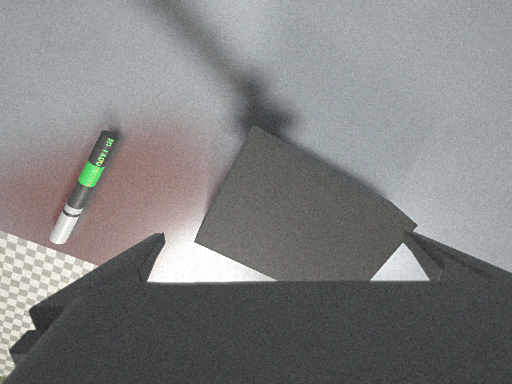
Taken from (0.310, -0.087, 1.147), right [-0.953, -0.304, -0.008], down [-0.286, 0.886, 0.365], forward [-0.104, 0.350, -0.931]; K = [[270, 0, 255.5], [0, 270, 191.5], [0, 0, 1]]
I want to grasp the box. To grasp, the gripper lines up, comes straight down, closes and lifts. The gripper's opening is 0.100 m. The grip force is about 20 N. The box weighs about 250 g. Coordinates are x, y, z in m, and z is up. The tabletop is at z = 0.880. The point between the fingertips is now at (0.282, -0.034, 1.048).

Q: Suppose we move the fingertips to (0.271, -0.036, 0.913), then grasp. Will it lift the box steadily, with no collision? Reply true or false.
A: false
